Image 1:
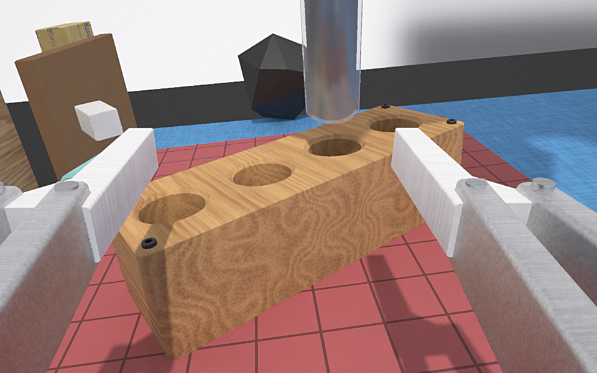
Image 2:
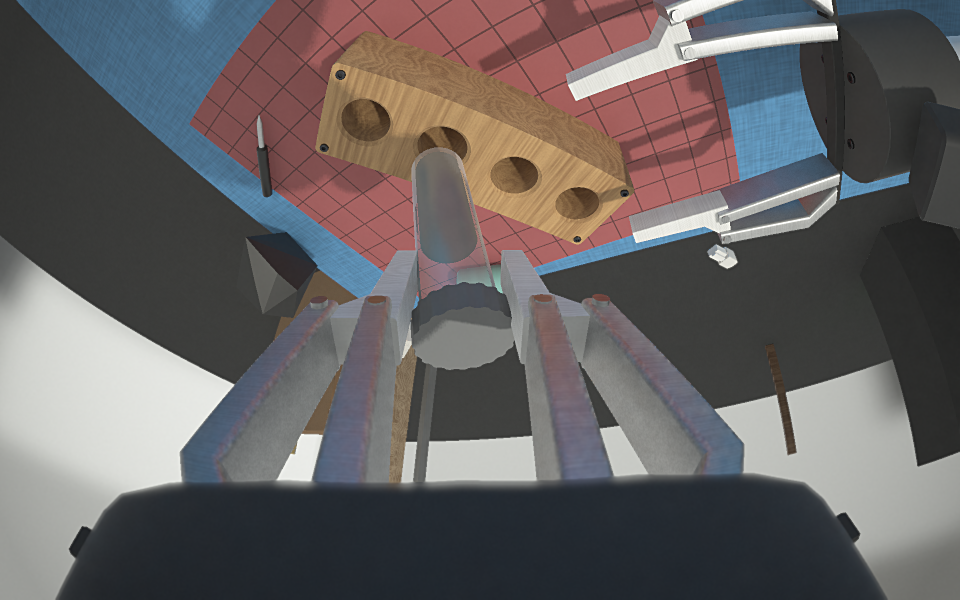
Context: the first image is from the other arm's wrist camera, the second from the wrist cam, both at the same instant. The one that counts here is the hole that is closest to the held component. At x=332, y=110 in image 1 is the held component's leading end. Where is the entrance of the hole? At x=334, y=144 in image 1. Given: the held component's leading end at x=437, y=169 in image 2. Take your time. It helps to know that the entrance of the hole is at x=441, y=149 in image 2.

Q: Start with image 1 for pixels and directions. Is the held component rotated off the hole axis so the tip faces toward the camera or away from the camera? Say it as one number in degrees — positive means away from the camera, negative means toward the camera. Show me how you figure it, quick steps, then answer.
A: If it were straight, the held component would be seen about 73° from end-on
It's seen about 58° from end-on
Its back end leans 73 - 58 = 15° toward the camera, so its tip points away from the camera
Final answer: 15
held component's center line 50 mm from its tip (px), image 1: x=331, y=6
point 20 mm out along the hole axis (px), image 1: x=332, y=106
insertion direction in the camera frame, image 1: [0.09, 0.89, 0.44]
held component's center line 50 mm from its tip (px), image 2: x=447, y=230
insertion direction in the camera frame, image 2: [0.06, -0.84, 0.53]
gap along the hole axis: 17.8 mm
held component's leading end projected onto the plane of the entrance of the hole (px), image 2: x=441, y=149
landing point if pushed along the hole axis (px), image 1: x=334, y=144
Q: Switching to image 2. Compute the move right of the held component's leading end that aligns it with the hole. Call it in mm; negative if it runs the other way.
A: -0.1
